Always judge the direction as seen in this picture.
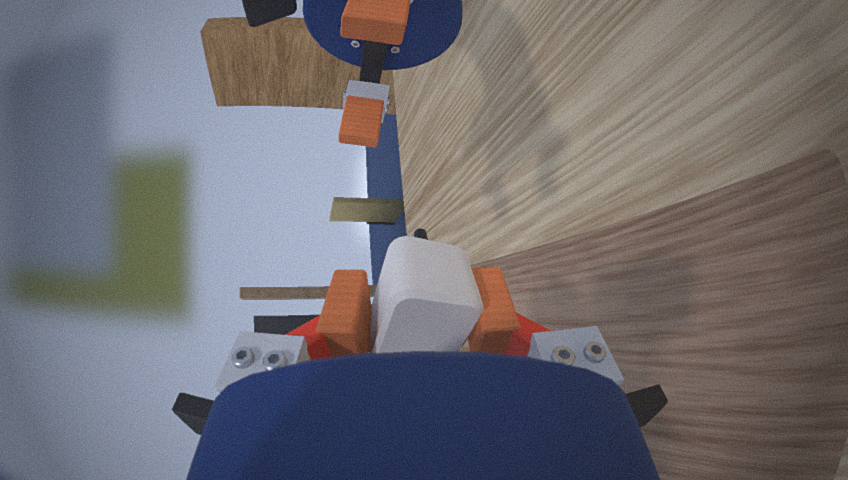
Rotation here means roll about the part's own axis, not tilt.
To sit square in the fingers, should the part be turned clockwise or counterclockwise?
Counterclockwise
